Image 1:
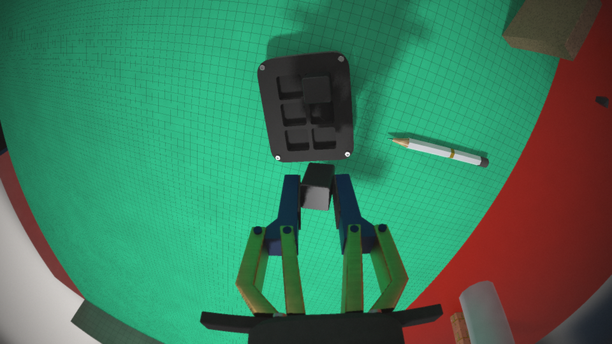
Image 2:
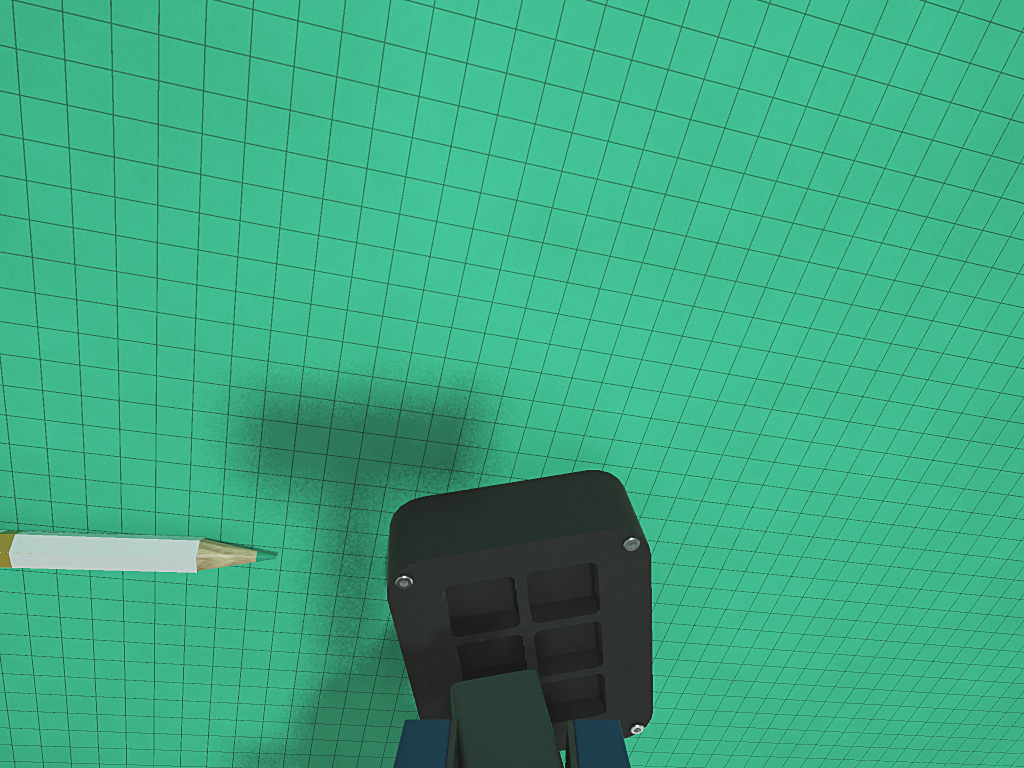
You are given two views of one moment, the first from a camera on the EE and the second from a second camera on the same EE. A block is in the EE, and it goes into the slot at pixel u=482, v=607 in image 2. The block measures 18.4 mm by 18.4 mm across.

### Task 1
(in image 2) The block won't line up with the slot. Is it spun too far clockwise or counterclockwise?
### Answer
It's spun 6° too far clockwise.
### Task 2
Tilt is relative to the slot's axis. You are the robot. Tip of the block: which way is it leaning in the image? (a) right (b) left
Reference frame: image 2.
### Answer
b
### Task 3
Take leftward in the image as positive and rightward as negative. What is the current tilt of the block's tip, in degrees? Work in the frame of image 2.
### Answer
5°
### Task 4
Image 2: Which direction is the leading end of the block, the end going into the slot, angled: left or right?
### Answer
left
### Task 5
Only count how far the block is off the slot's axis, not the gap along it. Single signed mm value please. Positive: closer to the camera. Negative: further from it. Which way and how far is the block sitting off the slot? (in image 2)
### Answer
11.6
